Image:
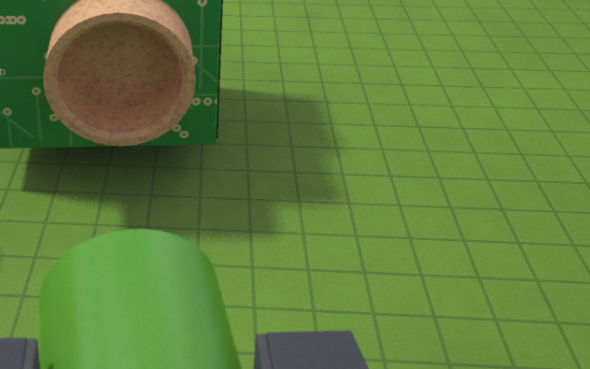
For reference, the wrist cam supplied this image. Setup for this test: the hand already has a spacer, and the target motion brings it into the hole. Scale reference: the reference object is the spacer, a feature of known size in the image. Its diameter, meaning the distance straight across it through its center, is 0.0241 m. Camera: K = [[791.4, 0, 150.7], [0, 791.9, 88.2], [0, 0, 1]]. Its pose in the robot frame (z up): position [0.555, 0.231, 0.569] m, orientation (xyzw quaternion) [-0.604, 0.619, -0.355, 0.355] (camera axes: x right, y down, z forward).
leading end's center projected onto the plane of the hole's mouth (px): x=131, y=81
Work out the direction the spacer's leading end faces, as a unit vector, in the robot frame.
[0.99, 0.11, 0.05]
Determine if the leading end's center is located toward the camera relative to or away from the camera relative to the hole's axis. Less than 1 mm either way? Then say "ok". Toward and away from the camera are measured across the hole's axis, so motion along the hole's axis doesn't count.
ok
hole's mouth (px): x=119, y=82
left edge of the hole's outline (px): x=56, y=81
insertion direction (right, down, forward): [-0.02, -0.50, 0.87]
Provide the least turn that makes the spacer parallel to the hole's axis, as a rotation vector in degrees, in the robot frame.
[0, 3, -6]
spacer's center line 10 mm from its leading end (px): x=138, y=357
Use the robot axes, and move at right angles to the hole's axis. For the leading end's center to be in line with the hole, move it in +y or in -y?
+y
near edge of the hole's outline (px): x=120, y=25
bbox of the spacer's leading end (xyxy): [39, 229, 217, 356]
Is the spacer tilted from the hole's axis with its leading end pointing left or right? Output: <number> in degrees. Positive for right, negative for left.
-6
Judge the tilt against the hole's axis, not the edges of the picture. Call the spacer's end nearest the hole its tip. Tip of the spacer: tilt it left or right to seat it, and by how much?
Right by 6°
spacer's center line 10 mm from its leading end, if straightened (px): x=129, y=355
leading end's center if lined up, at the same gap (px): x=112, y=298
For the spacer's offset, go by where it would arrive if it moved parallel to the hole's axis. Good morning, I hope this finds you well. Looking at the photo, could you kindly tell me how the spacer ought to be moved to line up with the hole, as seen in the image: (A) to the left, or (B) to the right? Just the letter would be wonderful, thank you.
A
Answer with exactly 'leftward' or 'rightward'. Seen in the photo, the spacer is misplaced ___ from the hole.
rightward
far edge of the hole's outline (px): x=118, y=135
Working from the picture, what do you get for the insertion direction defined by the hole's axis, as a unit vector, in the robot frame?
[1.00, 0.00, 0.00]
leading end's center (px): x=129, y=296
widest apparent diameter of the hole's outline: 125 px
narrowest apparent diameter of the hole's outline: 109 px
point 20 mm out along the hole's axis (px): x=117, y=137
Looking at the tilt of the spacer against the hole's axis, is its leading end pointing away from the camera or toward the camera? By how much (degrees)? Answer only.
2 deg toward
